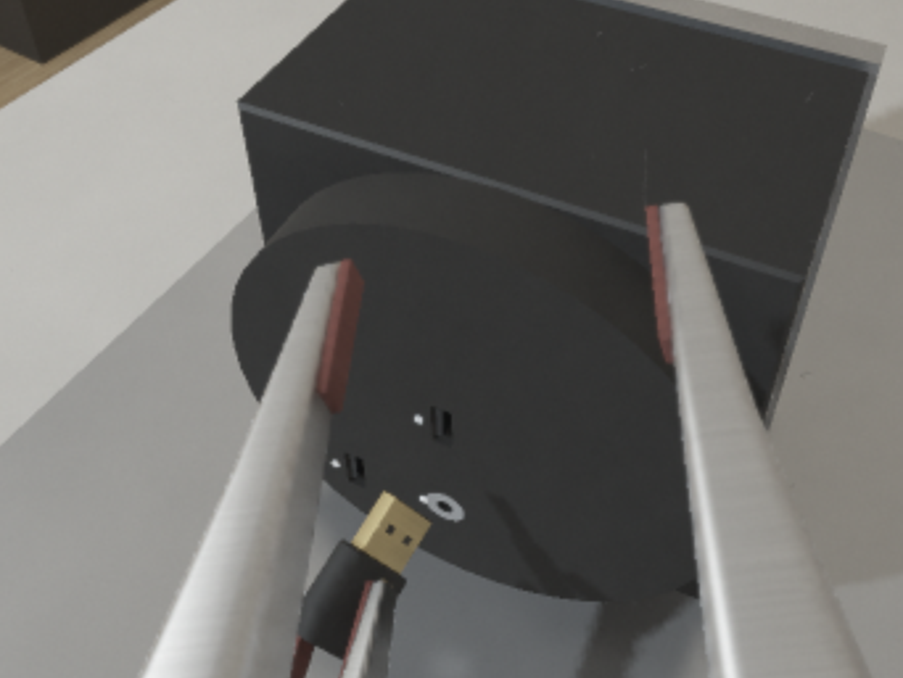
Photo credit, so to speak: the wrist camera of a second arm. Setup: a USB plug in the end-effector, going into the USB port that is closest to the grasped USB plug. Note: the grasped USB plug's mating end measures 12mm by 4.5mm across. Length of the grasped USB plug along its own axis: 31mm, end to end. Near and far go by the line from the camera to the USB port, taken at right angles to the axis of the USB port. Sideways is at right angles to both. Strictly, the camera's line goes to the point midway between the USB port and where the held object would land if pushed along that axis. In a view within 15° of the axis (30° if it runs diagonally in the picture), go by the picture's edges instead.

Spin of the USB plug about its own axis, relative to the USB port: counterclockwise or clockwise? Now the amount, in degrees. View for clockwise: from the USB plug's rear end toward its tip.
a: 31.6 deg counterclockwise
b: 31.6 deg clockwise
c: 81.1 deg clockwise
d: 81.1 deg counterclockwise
a
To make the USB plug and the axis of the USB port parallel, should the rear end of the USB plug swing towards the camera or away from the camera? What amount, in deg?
Towards, 24.6 deg
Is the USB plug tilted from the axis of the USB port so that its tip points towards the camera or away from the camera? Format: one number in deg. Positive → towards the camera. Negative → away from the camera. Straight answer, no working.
24.6
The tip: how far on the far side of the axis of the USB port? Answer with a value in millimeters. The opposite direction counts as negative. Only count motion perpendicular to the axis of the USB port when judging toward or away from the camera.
7
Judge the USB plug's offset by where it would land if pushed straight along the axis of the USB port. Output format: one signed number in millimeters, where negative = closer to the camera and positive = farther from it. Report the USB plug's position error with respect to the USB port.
7
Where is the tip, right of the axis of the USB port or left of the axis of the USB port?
Right
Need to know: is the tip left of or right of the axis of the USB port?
Right
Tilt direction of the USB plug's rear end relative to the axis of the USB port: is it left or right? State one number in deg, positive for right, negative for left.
-2.0
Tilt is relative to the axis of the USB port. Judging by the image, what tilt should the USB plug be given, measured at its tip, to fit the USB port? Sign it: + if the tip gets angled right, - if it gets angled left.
-2.0°
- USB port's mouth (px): (441, 427)
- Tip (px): (408, 506)
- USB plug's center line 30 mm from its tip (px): (323, 643)
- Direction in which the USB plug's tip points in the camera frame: [0.51, -0.78, 0.35]
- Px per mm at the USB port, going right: 4.7
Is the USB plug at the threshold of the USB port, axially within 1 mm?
No
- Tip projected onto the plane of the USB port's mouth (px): (442, 447)
